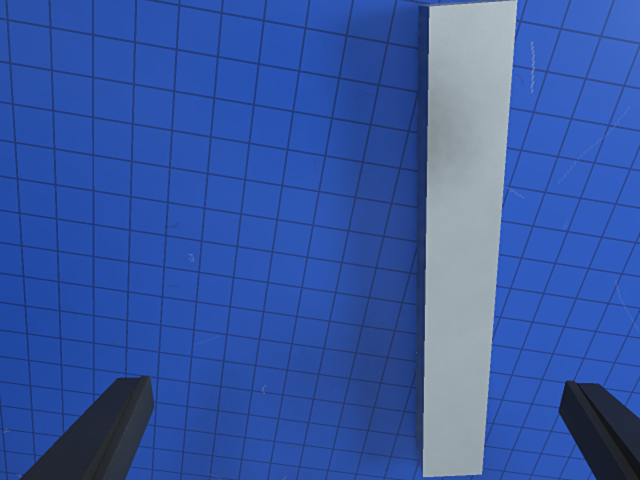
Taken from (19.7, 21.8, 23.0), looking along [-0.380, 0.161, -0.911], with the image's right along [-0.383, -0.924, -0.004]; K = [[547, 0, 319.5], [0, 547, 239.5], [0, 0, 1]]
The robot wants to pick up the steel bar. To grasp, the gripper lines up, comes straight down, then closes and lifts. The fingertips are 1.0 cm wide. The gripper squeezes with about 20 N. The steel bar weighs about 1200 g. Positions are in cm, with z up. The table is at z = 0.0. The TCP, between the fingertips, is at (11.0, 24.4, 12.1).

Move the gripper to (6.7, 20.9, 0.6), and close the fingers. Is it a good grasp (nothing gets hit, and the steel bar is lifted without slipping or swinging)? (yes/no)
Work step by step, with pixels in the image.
Open fingertips: (337, 270) and (559, 272)
Their height above the table: 0.6 cm
Way in: clear.
The fingers overlap it by 1.8 cm from their tips.
Width at the pads: 3.0 cm
Once gripped, the pads press on it about 5° from head-on.
Weight: about 1200 g
Center of mass: (454, 272), 0.2 cm horizontally from the middle of where it's gripped
The pads can hold that.
Answer: yes

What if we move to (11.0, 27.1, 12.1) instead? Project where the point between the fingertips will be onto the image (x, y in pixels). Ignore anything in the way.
(262, 423)

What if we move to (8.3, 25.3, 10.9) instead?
(361, 441)
